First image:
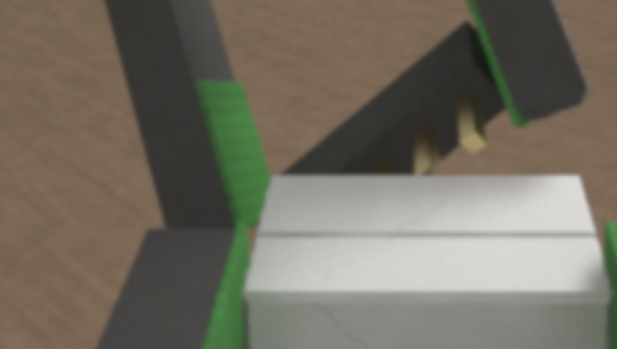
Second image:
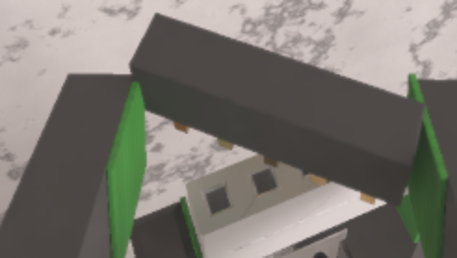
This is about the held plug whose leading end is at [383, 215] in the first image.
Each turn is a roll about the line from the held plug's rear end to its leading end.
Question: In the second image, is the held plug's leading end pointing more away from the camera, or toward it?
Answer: away
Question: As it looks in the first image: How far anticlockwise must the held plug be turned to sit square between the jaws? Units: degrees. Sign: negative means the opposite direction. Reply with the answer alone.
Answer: -19
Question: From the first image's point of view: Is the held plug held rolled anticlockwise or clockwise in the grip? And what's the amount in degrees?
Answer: anticlockwise, 19°
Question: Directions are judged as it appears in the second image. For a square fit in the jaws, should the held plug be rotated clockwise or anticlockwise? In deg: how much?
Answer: anticlockwise, 19°
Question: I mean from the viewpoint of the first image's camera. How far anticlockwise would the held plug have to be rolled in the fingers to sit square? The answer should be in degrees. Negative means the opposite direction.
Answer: -19
